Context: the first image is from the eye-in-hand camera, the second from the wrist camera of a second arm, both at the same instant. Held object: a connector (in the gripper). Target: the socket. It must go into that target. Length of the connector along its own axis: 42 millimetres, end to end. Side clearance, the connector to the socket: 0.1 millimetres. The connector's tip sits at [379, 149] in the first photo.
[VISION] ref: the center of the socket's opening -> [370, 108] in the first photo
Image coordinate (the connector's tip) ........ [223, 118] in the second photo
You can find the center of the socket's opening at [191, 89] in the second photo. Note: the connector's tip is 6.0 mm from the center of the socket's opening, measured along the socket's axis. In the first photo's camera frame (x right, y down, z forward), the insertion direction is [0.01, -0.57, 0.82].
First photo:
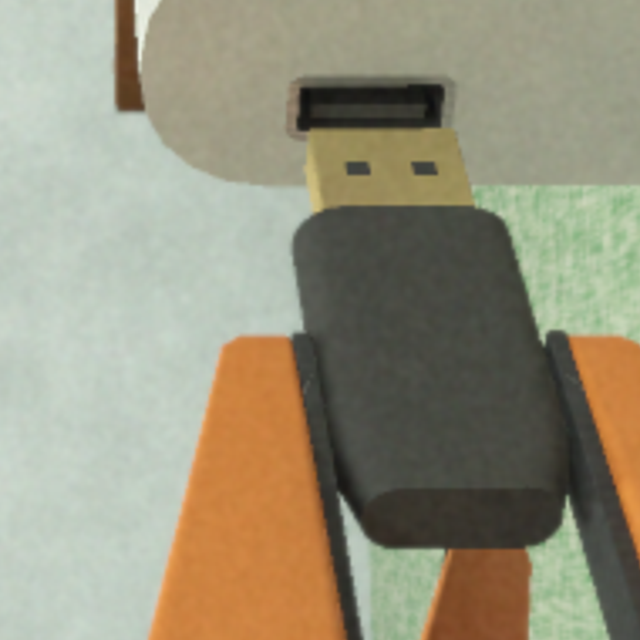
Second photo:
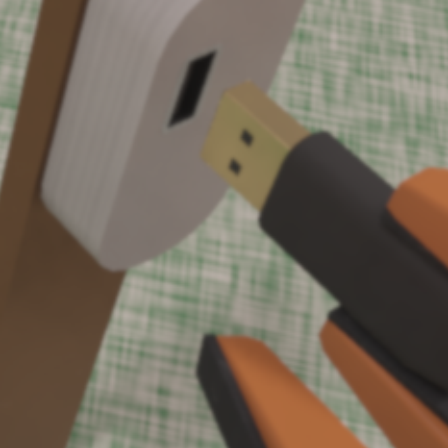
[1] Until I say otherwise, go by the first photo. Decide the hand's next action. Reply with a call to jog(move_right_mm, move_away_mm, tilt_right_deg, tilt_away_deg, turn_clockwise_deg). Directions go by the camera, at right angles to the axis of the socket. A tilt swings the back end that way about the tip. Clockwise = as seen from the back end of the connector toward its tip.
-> jog(0.0, 0.0, 0, 0, 0)
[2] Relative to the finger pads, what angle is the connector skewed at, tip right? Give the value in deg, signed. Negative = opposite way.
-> 0
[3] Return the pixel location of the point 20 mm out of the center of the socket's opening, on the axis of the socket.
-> [402, 255]
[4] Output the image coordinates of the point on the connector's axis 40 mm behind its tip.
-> [456, 494]
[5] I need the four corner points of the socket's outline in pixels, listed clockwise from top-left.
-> [299, 85], [445, 84], [440, 130], [296, 131]
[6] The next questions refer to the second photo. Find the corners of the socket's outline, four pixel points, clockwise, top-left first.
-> [189, 60], [217, 48], [193, 117], [165, 129]
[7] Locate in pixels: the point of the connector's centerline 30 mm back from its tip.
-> [402, 279]
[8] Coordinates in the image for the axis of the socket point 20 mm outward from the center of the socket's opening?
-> [302, 188]
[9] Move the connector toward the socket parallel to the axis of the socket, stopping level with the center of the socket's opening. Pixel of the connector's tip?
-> [191, 89]
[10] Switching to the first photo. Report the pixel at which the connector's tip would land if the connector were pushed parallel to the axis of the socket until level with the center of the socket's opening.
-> [370, 108]
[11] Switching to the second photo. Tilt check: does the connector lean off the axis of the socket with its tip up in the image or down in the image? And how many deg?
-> 0°
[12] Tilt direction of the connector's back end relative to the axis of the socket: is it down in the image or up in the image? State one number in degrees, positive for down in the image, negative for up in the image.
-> 0
